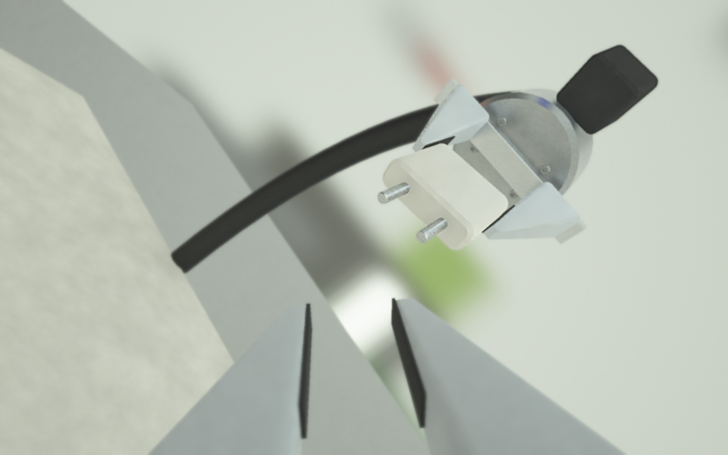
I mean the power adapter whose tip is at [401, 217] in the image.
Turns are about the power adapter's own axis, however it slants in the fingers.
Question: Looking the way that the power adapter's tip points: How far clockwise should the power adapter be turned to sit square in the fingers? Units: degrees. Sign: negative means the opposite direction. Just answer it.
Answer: -8
